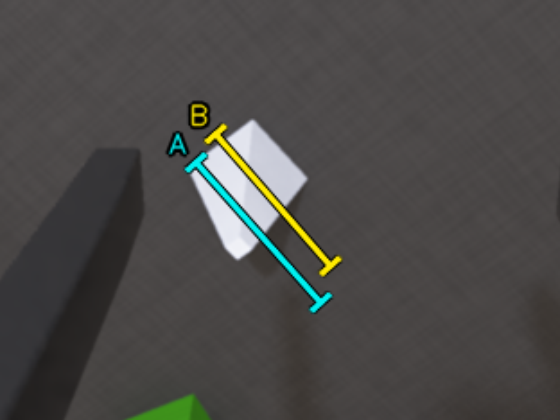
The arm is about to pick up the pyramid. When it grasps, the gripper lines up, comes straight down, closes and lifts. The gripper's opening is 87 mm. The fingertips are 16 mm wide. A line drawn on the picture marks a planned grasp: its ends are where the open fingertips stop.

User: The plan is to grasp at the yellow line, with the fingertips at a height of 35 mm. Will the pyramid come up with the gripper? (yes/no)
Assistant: yes
